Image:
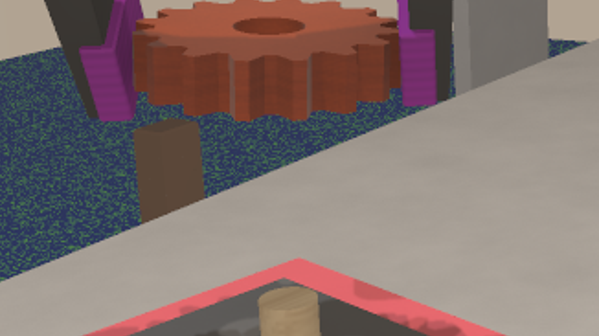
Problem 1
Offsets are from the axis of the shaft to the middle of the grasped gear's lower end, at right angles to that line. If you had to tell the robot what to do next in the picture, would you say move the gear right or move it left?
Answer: I'd say move it right.
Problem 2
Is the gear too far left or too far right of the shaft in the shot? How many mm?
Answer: Left, 1 mm
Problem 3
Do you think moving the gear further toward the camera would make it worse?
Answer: No
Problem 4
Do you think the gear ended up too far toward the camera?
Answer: No
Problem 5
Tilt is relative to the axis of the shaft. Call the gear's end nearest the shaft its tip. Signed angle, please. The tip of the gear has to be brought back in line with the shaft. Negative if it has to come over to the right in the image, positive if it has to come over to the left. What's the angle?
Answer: -4°
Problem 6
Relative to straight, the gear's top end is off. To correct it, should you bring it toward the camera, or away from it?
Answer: away
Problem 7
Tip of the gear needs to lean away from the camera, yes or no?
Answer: No
